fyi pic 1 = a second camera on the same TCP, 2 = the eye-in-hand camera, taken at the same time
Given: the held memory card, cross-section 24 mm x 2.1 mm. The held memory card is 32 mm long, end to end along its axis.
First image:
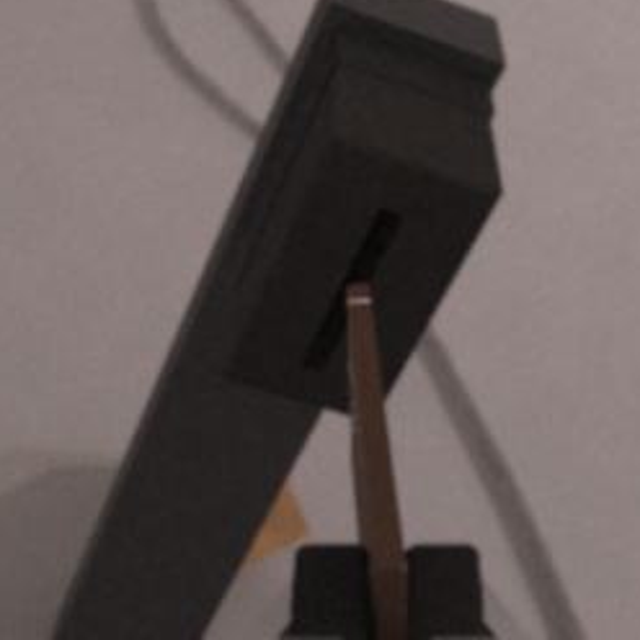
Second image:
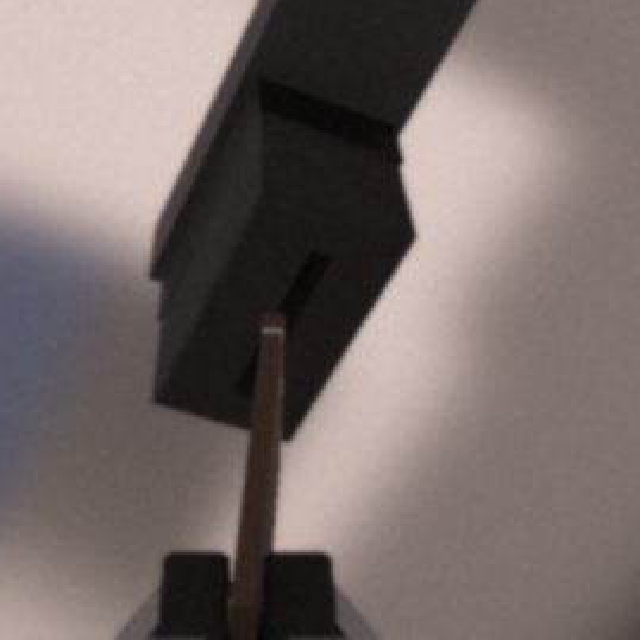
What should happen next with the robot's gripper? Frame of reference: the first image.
Swing the held memory card's tail end 5.6° left and 2.1° to the far side, pivoting on its leading end. Turn it 22.3° clockwise, as seen from its tail end. Shift the held memory card 1 mm left and 1 mm to the near side. Then slide it straight in.
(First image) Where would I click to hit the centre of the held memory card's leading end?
(359, 375)
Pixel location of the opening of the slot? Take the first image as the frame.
(350, 293)
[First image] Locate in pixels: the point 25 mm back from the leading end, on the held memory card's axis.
(383, 595)
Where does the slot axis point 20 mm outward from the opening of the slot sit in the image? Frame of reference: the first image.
(344, 435)
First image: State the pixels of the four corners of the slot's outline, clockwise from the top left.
(380, 207), (404, 215), (323, 372), (300, 366)
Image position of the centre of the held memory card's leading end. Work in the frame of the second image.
(273, 391)
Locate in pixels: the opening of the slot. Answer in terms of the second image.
(281, 327)
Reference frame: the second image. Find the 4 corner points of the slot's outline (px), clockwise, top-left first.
(311, 249), (334, 257), (253, 397), (232, 391)
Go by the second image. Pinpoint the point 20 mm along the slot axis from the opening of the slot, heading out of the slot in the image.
(286, 461)
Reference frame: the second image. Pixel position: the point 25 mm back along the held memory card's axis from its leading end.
(250, 609)
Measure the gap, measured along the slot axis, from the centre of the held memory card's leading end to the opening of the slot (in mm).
11 mm
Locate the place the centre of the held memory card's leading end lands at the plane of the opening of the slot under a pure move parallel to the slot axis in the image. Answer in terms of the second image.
(271, 321)
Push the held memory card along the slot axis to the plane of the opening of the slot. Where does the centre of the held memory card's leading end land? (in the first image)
(361, 300)
